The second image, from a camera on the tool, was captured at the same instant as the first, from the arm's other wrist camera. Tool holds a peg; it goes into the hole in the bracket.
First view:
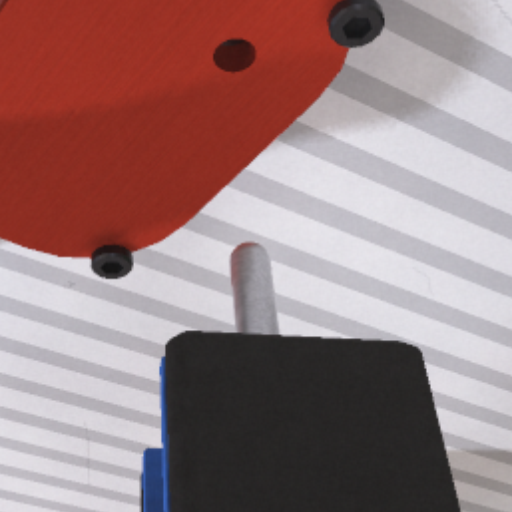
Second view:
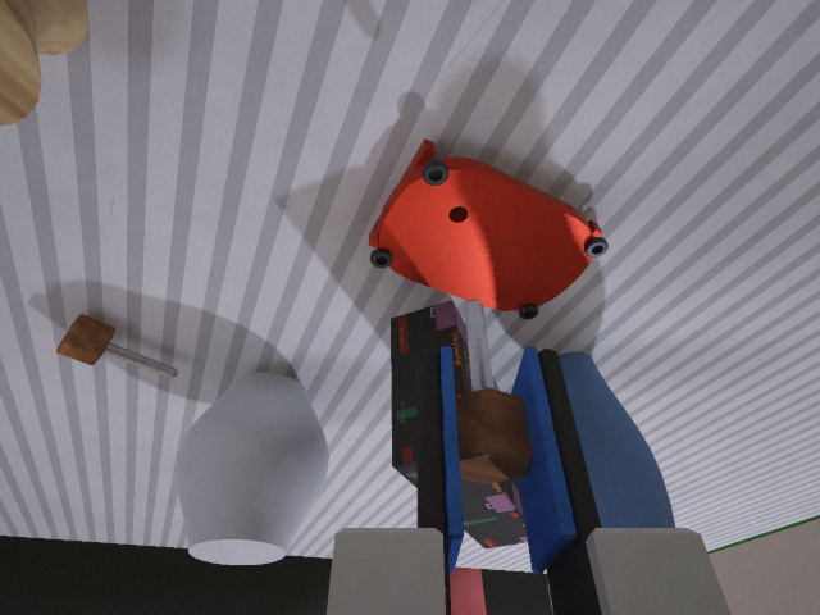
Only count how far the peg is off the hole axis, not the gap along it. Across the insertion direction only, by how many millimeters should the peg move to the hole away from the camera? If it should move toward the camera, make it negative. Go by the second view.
-1.2 mm
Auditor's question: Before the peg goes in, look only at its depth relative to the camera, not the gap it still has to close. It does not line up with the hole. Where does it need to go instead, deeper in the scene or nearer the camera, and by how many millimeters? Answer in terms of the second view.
Nearer the camera, 1.2 mm
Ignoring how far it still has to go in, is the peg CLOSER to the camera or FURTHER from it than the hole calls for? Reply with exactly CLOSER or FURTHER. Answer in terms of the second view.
FURTHER
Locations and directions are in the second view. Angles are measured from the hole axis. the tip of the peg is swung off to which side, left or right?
right
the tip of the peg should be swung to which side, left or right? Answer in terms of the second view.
left
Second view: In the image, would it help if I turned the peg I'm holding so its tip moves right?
No
